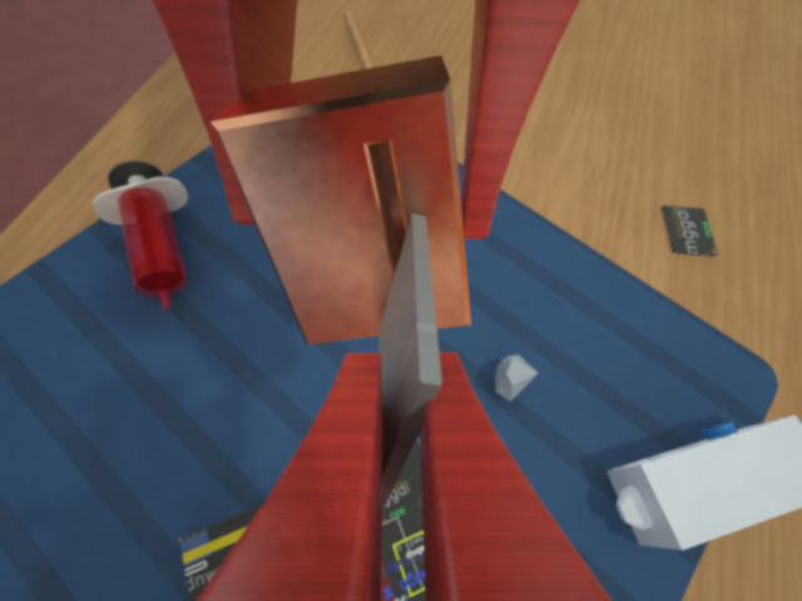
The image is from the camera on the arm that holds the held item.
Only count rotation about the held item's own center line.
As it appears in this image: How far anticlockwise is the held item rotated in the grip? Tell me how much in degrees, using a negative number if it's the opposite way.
-14
